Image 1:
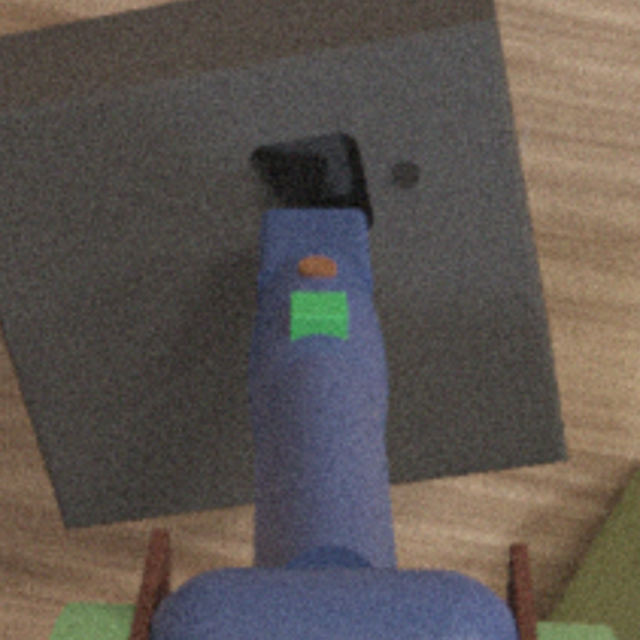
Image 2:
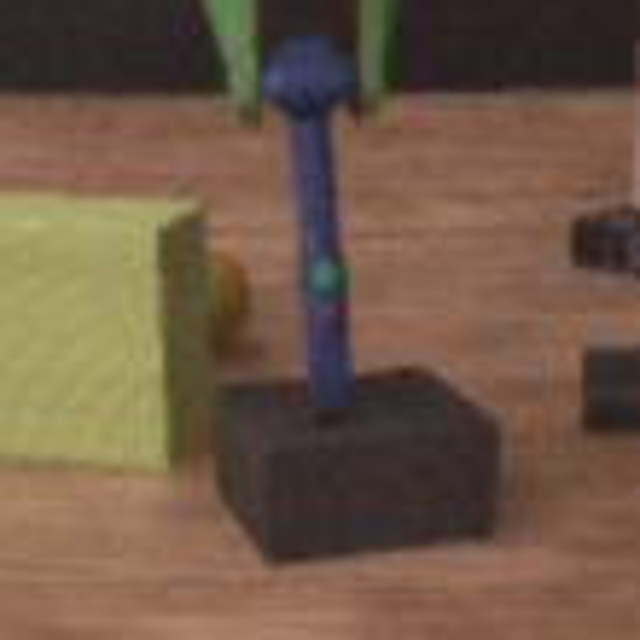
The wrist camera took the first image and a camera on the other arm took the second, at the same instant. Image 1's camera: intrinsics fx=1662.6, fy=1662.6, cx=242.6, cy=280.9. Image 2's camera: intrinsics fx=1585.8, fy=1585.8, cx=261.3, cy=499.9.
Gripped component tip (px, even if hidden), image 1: (312,247)
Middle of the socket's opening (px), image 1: (311,190)
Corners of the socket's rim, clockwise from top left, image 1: (244,149), (355,129), (377,232), (268,250)
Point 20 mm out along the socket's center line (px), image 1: (291,320)
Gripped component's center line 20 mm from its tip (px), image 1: (317,389)
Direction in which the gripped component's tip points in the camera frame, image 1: [0.02, -0.43, 0.90]
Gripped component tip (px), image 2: (331,391)
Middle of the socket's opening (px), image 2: (335,420)
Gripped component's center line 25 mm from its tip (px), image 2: (319,245)
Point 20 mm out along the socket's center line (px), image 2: (334,303)
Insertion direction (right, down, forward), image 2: [0.02, 0.93, 0.36]
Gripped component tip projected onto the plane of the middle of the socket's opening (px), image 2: (331,415)
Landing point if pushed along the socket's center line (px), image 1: (315,223)
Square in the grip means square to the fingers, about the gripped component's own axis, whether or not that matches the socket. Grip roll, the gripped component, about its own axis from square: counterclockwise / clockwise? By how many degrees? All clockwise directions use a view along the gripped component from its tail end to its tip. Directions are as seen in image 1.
0.0°
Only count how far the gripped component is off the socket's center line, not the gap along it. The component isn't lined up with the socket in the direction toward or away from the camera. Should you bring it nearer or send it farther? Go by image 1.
Nearer
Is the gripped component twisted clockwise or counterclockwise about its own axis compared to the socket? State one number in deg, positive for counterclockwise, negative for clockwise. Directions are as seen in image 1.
-12.3
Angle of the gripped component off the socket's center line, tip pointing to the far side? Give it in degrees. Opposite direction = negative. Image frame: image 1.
+1.2
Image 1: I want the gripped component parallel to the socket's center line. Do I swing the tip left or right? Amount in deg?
4.2° right
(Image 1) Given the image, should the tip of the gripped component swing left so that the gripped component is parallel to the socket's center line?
No
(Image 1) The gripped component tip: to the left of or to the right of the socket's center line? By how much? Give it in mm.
0.7 mm right
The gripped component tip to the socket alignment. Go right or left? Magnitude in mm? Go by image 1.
0.7 mm left
